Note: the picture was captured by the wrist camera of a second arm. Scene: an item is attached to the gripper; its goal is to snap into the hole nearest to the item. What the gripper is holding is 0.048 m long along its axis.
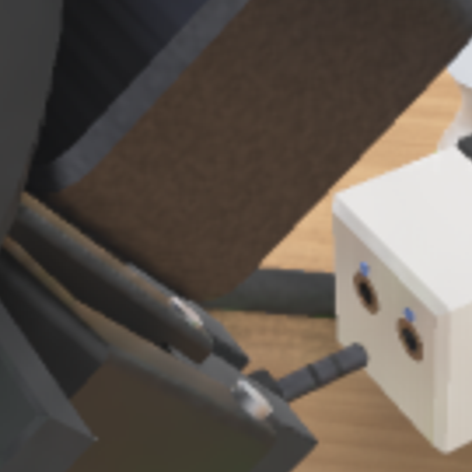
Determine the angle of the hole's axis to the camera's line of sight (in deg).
66 degrees
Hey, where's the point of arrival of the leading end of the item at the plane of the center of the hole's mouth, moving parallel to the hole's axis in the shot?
(414, 330)
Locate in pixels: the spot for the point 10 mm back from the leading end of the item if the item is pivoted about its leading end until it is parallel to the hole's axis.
(299, 382)
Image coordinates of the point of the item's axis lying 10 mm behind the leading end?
(299, 383)
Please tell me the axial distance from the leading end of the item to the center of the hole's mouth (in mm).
8.2 mm
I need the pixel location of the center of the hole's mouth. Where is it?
(410, 339)
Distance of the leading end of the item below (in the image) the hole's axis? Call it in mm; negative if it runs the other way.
-0.9
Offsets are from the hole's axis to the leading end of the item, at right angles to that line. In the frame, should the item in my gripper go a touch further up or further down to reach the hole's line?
down
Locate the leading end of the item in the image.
(363, 353)
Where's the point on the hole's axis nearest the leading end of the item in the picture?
(360, 362)
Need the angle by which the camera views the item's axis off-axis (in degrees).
69 degrees
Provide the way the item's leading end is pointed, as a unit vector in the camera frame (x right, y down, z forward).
[0.83, -0.42, 0.38]
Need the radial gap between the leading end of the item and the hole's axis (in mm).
2.9 mm
